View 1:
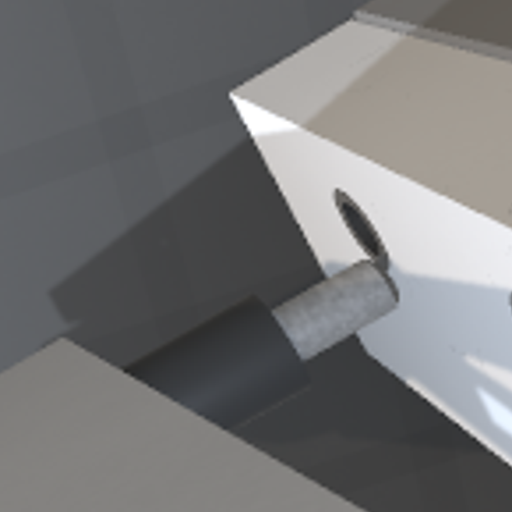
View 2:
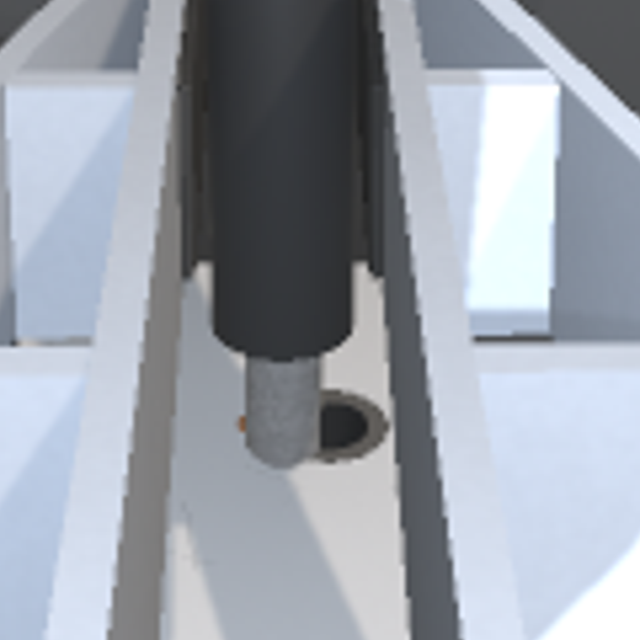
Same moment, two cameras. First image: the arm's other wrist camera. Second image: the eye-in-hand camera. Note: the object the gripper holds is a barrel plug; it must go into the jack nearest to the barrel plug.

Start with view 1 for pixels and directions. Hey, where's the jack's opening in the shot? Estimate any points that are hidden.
(361, 229)

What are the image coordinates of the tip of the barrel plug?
(386, 279)

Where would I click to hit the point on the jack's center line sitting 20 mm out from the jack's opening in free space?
(175, 336)

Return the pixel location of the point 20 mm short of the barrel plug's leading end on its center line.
(195, 388)

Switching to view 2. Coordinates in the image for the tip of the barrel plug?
(283, 451)

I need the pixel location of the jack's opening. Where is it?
(328, 425)

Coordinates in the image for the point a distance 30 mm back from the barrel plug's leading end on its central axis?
(281, 79)

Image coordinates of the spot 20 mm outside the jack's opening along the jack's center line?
(329, 190)

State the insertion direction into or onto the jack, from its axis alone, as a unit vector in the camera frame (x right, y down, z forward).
[0.00, 0.95, 0.32]

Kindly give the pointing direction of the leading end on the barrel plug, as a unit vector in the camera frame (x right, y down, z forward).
[0.00, 0.95, 0.32]

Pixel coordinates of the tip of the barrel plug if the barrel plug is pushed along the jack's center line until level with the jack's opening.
(283, 466)

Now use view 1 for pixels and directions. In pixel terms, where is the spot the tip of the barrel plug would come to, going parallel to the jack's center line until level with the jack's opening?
(399, 272)

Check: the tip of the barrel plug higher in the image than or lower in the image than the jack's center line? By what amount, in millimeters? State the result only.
Lower, 5 mm

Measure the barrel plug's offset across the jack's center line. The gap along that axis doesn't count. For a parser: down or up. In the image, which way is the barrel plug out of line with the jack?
down

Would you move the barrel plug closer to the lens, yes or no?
No

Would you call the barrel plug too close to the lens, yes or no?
Yes

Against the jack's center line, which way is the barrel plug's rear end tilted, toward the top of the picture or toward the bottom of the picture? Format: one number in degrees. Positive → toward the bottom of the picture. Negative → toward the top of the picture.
0

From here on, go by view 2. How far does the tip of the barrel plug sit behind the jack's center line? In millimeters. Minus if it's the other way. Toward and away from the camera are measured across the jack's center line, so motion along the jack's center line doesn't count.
-5

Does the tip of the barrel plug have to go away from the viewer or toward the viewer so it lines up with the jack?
Away

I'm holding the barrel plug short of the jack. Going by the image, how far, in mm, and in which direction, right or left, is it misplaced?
3 mm, left

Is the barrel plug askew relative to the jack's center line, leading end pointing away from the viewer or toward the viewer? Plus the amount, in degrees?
0 degrees
